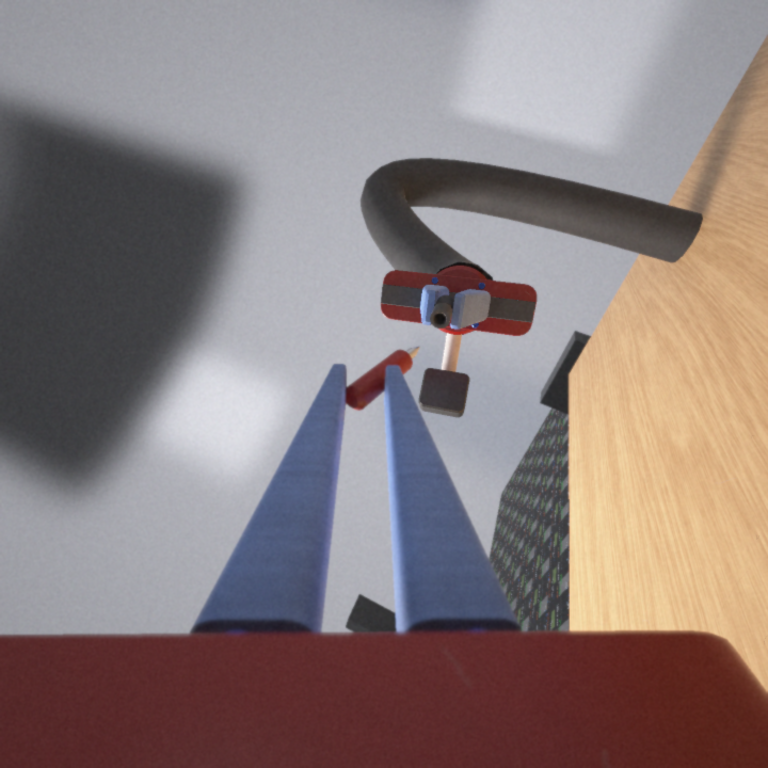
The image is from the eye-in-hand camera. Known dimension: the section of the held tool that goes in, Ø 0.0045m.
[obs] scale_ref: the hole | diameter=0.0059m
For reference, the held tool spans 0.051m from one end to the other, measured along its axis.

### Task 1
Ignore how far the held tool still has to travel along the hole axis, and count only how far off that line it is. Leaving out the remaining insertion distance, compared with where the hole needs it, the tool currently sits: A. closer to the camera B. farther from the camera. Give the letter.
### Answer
B

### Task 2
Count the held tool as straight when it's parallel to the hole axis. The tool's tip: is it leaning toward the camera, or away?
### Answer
toward

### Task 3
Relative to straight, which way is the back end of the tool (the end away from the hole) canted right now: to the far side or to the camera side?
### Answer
Far side

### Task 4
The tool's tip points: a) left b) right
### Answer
b

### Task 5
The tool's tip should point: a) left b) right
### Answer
a

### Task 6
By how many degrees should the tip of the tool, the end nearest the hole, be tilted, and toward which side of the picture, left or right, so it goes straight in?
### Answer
17.0° to the left

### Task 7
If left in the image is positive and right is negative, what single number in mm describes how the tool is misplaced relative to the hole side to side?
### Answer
+4 mm

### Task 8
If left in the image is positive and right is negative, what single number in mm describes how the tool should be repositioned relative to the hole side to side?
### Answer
-4 mm

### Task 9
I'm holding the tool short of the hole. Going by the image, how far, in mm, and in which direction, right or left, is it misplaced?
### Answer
4 mm, left
